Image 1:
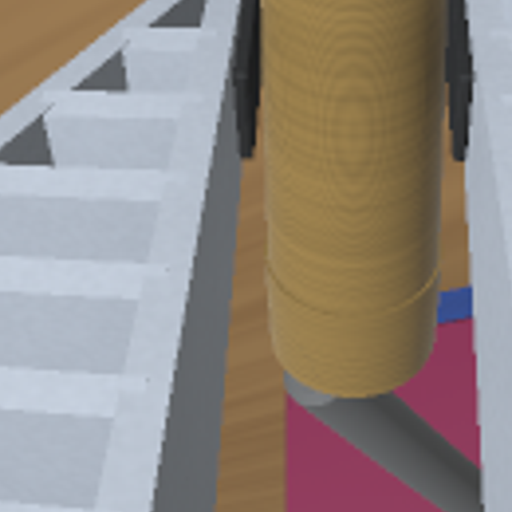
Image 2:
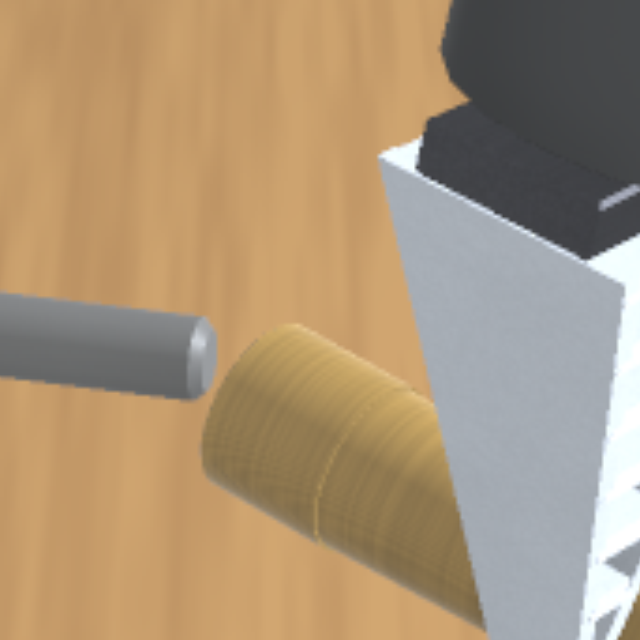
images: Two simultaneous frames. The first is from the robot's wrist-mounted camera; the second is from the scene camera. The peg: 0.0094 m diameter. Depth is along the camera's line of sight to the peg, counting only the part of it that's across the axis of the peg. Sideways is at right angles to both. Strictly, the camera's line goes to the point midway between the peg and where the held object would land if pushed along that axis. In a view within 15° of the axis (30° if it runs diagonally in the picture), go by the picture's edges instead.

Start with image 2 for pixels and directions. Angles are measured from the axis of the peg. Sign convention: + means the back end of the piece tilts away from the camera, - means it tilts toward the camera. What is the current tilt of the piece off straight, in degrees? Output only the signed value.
-16
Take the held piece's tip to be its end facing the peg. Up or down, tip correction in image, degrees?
Down 20°
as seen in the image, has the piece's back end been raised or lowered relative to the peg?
it's been lowered.
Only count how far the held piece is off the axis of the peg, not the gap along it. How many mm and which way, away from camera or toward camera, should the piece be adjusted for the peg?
8 mm away from the camera.
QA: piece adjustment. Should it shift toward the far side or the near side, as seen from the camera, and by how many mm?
Far side, 8 mm
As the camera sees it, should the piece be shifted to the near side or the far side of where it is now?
the far side
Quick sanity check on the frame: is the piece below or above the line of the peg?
Below
